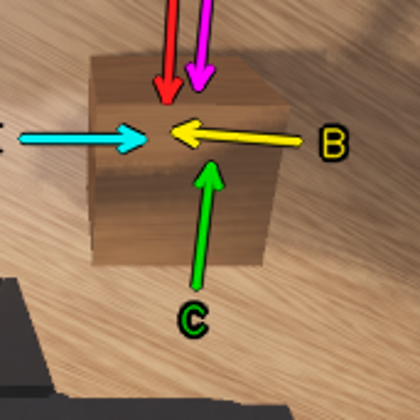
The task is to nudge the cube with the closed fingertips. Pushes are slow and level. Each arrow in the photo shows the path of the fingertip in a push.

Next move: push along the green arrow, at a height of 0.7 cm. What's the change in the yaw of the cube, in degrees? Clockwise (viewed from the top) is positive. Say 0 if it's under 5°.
-15
